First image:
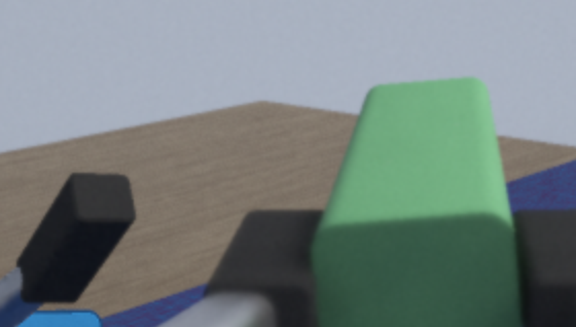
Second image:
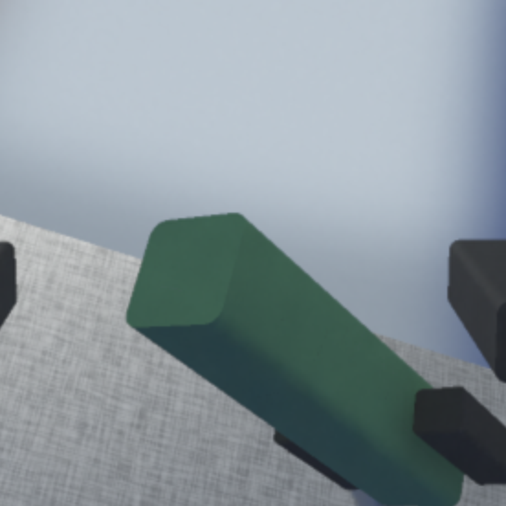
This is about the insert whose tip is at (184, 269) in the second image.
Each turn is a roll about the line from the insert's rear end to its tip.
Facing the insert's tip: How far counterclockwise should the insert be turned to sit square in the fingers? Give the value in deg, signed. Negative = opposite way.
4.9

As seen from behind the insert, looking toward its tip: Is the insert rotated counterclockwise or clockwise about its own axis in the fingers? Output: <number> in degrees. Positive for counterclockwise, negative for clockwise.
4.9
